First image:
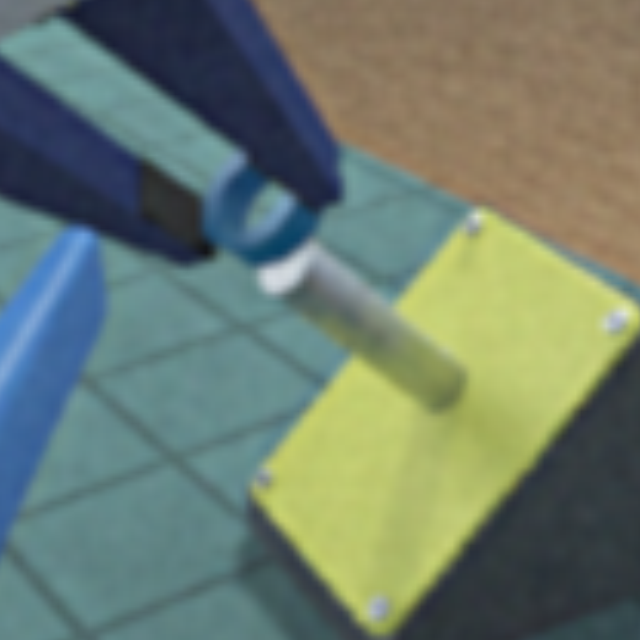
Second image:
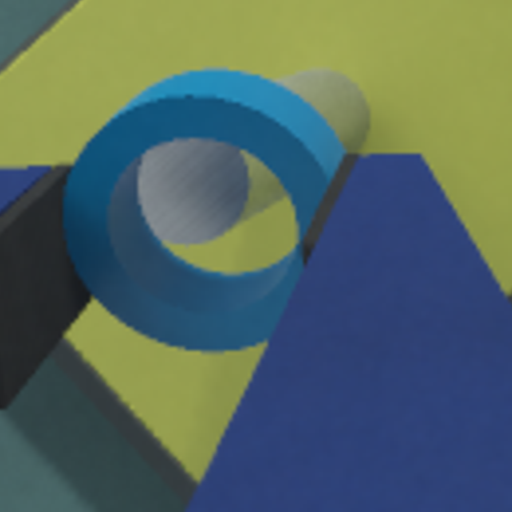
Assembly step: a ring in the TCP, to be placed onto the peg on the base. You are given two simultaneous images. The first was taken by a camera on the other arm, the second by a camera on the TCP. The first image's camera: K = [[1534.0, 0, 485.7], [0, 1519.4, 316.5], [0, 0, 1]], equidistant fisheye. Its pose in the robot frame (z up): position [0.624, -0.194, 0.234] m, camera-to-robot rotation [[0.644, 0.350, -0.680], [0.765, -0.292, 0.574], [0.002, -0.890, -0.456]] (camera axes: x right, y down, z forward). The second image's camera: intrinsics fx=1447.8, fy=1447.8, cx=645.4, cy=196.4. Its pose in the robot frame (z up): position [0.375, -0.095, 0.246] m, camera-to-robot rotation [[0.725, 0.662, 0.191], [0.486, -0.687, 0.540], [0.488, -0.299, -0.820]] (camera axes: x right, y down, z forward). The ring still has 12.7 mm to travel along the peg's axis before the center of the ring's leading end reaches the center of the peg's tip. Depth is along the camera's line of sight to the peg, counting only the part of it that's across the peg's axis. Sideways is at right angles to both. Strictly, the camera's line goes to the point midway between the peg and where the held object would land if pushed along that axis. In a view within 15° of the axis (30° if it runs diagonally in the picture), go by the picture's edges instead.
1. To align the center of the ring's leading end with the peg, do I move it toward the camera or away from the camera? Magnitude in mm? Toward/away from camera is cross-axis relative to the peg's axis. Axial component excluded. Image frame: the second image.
8 mm away
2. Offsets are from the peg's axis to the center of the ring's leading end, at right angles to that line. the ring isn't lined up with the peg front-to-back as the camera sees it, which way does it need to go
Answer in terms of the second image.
back, away from the camera
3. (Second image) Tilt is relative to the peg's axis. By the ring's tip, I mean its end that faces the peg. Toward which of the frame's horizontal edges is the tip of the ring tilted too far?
Toward the top edge
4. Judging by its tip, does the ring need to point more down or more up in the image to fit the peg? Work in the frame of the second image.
down
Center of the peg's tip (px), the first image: (286, 263)
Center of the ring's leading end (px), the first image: (279, 214)
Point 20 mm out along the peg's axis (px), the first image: (223, 215)
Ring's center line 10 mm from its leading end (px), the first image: (250, 193)
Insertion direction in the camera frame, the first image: [0.58, 0.50, 0.65]
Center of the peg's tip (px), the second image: (183, 179)
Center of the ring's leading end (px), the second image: (226, 192)
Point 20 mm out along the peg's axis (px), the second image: (108, 213)
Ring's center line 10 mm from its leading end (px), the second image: (203, 227)
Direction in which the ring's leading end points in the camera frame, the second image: [-0.05, -0.33, 0.94]
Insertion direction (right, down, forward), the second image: [0.04, -0.17, 0.98]
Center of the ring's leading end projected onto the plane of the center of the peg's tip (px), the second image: (265, 172)
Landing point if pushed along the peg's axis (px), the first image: (318, 245)
